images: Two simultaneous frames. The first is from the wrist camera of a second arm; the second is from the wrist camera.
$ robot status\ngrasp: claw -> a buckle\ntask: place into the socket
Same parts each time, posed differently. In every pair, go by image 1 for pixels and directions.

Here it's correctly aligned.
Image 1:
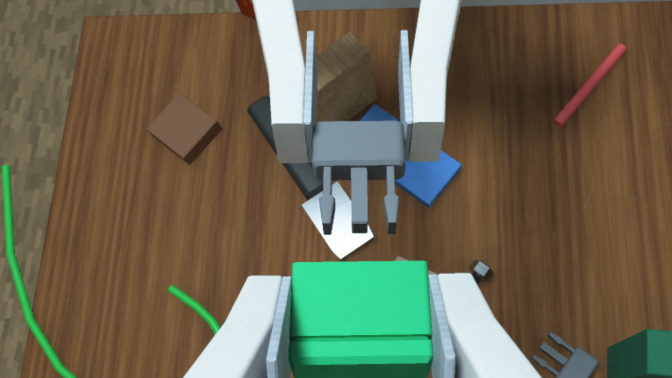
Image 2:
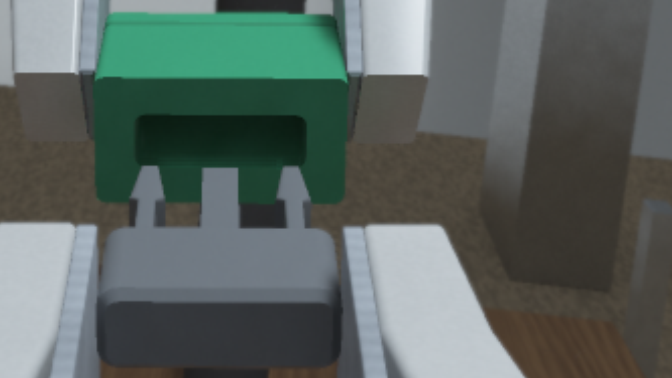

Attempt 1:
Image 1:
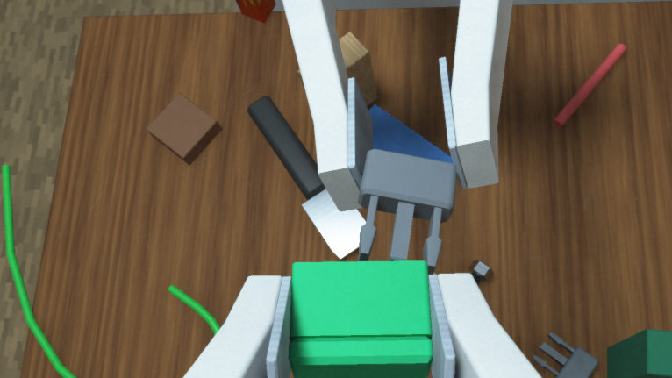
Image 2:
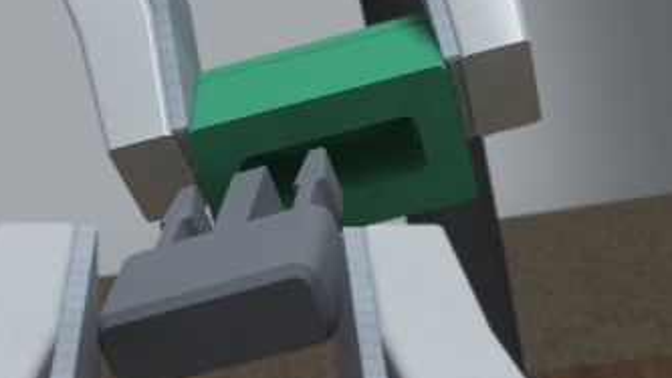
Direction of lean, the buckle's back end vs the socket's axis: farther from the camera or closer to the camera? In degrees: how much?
Farther, 2.8°
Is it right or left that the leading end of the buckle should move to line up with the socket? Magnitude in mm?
Left, 9.0 mm

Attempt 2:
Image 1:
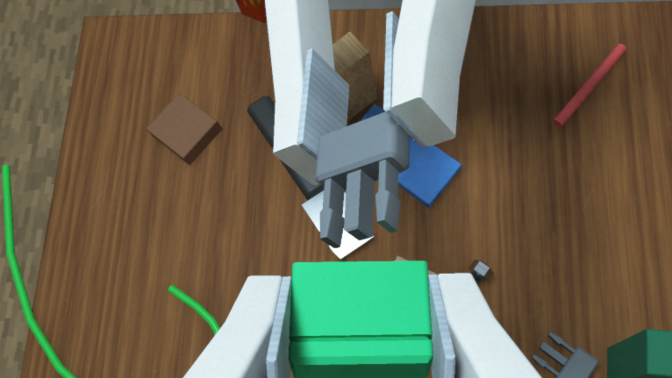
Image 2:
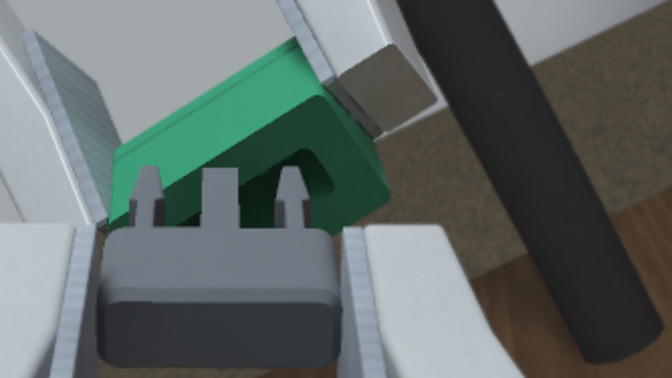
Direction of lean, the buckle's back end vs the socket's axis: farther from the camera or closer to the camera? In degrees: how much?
Farther, 0.6°
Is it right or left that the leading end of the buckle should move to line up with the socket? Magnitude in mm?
Right, 0.4 mm
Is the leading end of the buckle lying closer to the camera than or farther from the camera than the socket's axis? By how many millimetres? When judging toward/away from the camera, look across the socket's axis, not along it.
Closer, 7.6 mm

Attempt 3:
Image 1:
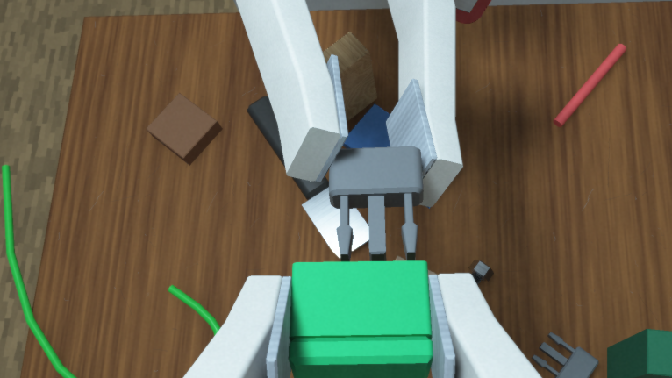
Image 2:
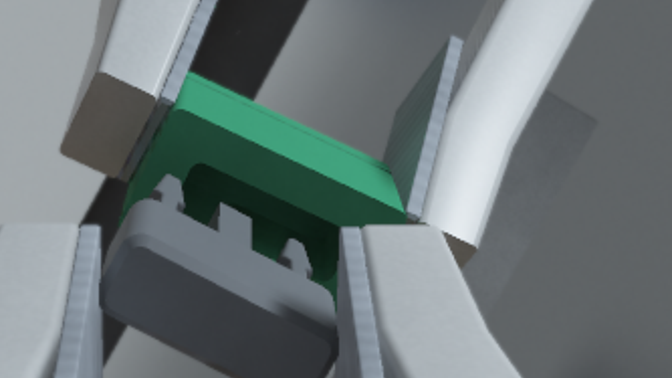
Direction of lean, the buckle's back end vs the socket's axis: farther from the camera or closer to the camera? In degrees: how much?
0.0°
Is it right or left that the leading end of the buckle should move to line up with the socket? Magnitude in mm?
Left, 4.5 mm
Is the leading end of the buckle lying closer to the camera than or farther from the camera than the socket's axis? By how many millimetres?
Farther, 1.6 mm

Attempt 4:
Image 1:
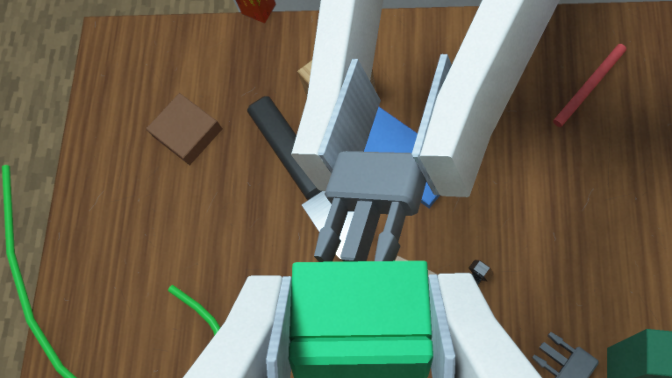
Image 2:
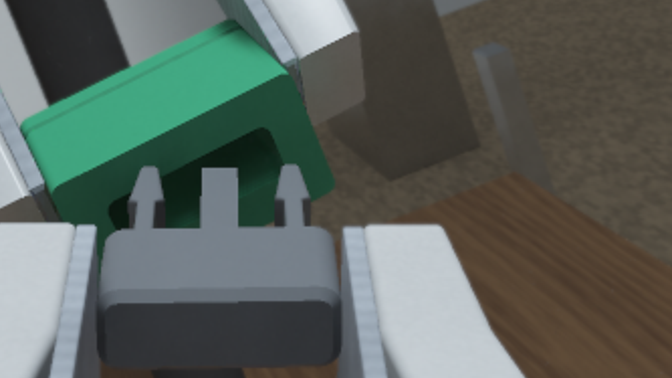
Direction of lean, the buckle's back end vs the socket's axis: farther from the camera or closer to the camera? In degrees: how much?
Closer, 3.0°
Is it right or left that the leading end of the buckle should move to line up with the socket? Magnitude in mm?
Right, 2.1 mm
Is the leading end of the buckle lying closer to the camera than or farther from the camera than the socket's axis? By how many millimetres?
Closer, 0.2 mm

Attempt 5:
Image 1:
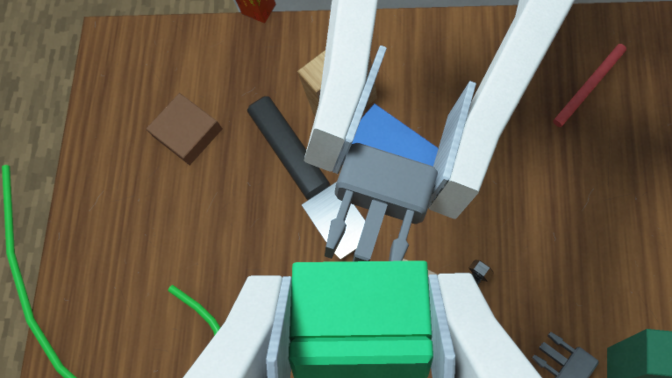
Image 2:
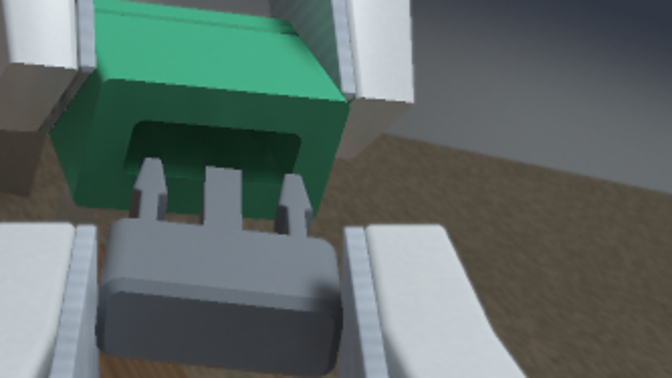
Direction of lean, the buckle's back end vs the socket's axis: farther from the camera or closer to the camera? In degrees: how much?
Closer, 1.6°
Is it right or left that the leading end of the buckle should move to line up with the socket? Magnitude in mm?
Left, 0.1 mm
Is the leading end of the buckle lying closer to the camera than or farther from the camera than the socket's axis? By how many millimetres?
Farther, 2.2 mm
